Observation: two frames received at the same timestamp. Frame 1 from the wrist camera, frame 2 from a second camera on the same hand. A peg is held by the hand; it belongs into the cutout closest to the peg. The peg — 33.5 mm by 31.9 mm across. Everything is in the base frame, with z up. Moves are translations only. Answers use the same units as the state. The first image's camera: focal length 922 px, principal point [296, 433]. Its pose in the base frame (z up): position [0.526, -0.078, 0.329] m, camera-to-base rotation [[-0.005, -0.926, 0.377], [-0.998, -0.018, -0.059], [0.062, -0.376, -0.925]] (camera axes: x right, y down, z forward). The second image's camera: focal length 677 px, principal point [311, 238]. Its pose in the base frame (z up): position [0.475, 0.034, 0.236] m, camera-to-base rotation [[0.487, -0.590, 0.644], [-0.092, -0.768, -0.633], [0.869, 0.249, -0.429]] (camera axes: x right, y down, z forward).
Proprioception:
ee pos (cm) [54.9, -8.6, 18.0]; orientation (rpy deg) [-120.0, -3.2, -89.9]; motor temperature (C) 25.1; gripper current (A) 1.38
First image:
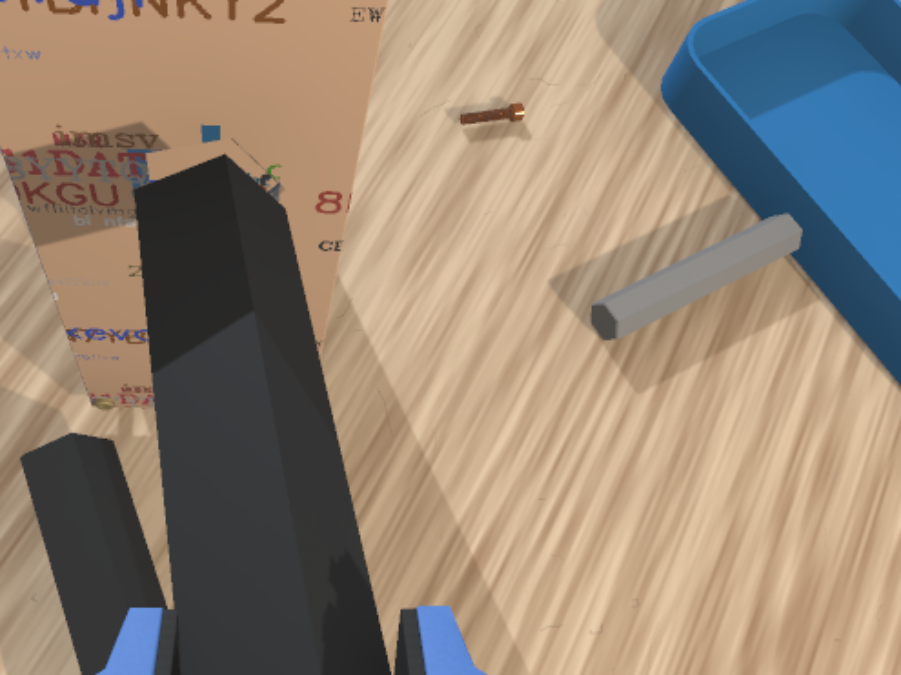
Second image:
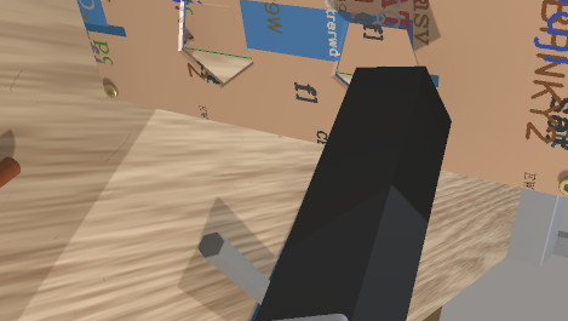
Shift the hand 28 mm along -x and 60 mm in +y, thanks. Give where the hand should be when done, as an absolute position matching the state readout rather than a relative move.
[52.1, -2.6, 18.0]
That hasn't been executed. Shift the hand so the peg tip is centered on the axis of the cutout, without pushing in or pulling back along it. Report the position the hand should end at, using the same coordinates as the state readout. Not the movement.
[54.9, -8.5, 16.4]
